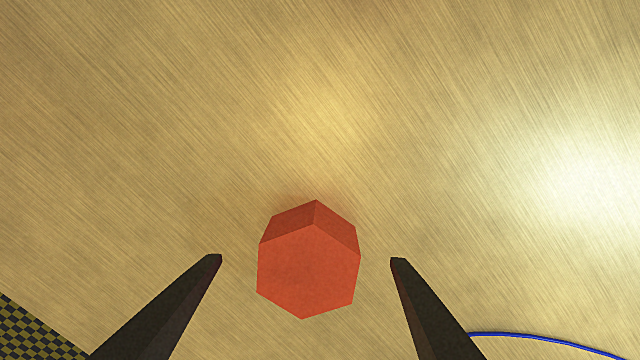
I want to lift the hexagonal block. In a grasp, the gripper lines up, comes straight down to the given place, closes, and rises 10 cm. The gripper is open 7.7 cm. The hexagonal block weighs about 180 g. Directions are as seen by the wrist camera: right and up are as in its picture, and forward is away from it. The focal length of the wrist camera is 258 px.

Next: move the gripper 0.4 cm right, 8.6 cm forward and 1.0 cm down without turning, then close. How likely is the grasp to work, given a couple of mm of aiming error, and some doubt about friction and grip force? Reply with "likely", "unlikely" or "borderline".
borderline
